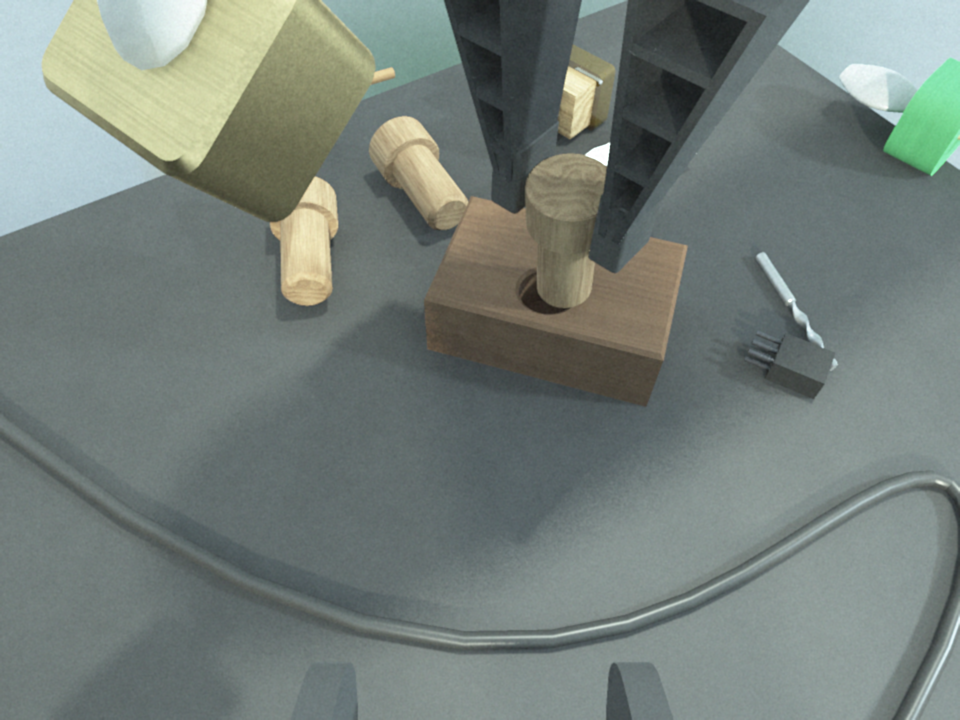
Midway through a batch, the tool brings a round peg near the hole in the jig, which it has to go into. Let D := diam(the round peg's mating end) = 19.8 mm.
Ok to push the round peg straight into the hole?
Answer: No. Tilt the round peg's top 2.9° to the right and 4.1° further from the camera, pivoting on its tip. Move the round peg 6.0 mm to the left. Then guide it straight in.
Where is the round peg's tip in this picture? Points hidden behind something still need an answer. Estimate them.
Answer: (563, 288)
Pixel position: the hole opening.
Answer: (547, 290)
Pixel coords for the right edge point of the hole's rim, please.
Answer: (574, 293)
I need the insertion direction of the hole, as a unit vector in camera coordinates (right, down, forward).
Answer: [-0.01, 0.57, 0.82]
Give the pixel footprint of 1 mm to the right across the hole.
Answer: 2.7
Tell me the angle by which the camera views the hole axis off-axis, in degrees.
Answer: 40.1°
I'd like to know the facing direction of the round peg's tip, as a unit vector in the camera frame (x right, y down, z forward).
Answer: [0.05, 0.52, 0.85]
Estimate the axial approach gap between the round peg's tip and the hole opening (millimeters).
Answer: 2.0 mm
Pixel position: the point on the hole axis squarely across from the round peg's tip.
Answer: (547, 286)
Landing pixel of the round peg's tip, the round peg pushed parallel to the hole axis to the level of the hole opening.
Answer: (563, 292)
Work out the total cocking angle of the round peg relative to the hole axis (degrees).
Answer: 5.0°
